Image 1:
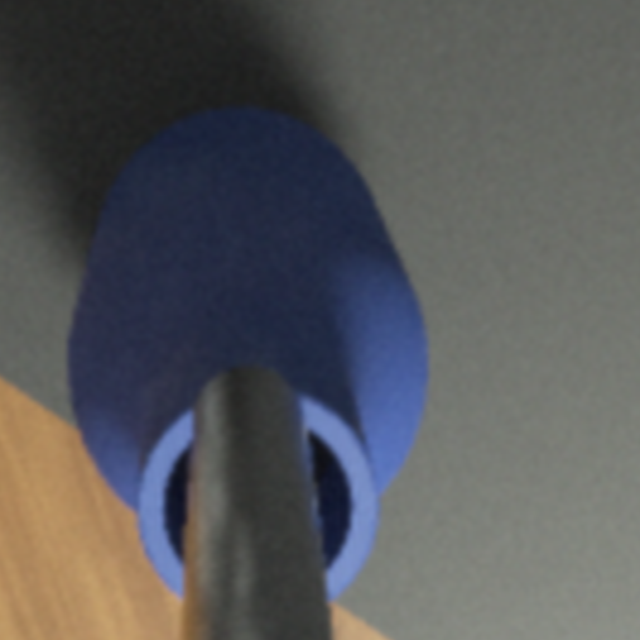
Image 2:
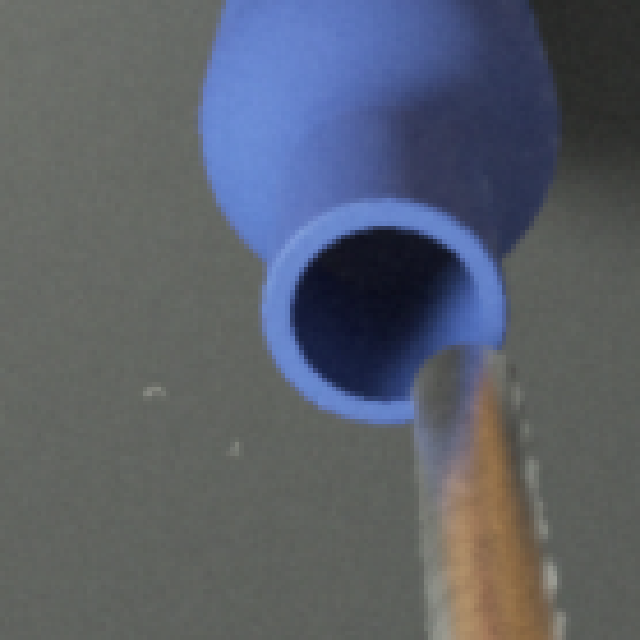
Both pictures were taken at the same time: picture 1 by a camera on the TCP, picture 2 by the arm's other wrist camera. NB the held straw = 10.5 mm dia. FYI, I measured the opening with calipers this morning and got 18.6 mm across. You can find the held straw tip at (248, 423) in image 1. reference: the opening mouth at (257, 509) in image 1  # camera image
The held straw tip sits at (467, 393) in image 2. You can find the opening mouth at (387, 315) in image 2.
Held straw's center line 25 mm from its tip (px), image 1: (251, 498)
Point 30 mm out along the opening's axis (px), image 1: (264, 608)
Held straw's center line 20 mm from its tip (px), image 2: (478, 486)
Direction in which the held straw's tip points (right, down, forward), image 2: [-0.15, -0.41, 0.90]
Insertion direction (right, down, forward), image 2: [-0.15, -0.42, 0.90]
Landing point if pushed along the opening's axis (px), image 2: (464, 370)
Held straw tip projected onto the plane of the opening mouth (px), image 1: (248, 410)

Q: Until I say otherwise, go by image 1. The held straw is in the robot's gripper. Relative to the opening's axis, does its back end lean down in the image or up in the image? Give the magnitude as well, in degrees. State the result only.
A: 0°

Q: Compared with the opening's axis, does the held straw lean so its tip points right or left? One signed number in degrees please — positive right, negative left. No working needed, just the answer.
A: 0

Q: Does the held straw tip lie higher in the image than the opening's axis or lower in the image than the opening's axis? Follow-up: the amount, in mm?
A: 9.6 mm higher

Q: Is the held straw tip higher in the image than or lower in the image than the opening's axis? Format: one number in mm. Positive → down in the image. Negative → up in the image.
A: -9.6

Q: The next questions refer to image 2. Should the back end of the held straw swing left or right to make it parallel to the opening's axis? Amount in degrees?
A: 0°
